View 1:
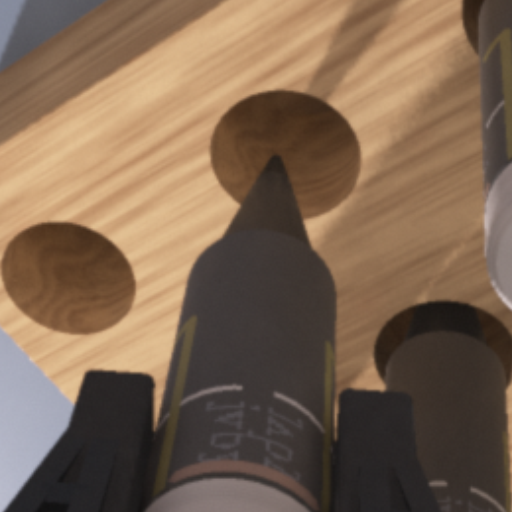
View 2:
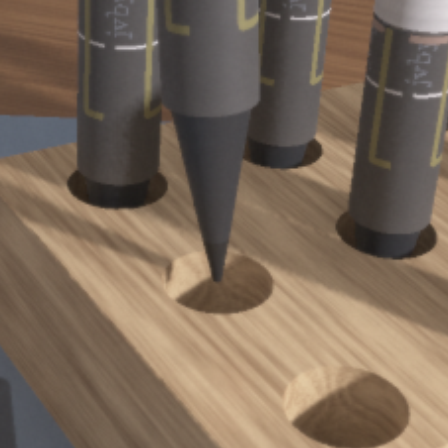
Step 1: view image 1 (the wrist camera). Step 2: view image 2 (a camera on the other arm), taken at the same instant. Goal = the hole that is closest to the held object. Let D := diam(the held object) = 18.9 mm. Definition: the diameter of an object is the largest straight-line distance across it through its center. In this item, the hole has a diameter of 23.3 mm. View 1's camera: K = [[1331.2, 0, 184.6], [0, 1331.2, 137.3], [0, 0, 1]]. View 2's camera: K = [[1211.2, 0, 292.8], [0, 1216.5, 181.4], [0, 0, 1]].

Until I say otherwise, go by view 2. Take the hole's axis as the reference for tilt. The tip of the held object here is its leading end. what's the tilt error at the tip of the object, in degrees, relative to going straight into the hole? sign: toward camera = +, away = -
+4.0°

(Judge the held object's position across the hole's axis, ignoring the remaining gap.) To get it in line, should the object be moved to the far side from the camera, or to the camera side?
To the far side from the camera, 1.2 mm.

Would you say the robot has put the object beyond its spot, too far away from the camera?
No

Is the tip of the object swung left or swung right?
It's swung right.
